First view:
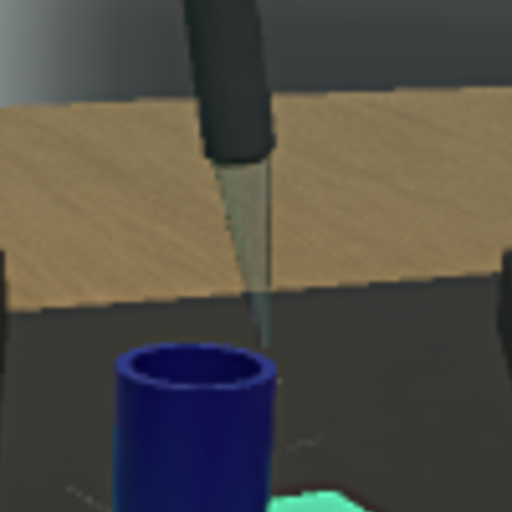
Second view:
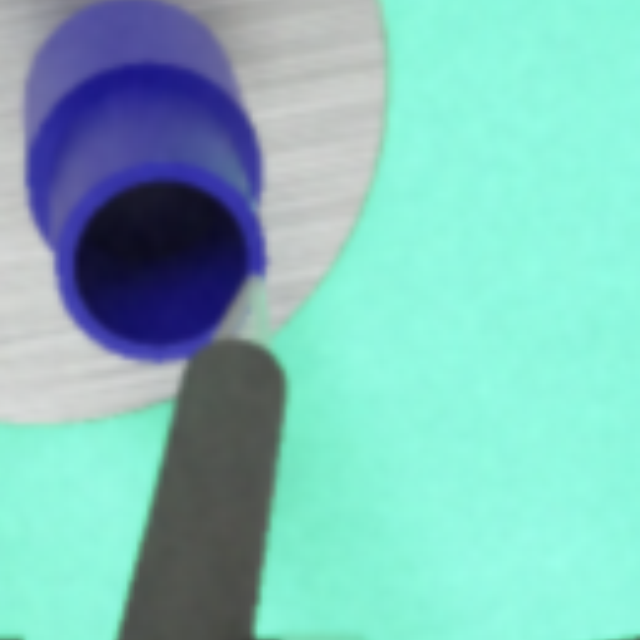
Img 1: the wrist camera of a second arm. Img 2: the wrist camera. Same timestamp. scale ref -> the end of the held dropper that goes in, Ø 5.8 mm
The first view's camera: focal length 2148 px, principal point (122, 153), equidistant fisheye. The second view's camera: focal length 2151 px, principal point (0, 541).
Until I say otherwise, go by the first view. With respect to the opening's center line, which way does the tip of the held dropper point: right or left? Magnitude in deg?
Right, 9.3°
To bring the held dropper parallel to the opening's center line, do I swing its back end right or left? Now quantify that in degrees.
Right, 9.3°
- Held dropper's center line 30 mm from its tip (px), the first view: (227, 58)
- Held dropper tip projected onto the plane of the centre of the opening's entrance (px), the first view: (264, 363)
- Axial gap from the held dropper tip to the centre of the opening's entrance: 1.7 mm
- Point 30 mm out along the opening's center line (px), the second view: (192, 426)
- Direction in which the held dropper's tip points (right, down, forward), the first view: [0.14, 0.96, 0.24]
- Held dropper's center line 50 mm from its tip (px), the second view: (194, 594)
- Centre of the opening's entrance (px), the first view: (196, 365)
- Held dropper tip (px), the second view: (255, 281)
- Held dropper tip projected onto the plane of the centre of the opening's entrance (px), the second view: (252, 273)
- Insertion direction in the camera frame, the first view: [-0.03, 0.98, 0.20]
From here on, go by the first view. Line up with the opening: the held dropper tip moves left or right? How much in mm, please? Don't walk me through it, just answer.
Left, 6.9 mm
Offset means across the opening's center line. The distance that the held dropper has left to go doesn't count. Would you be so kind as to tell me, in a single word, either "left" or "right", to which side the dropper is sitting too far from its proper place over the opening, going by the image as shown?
right
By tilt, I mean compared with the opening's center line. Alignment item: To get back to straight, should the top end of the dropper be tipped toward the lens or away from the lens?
The top end should be tipped 3.2° away from the lens.
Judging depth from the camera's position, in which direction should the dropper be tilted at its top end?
Away from the camera's position
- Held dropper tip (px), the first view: (265, 347)
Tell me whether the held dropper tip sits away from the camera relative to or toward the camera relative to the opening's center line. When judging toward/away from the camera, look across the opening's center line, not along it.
Away
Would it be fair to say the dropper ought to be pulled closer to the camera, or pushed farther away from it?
pulled
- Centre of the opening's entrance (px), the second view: (160, 264)
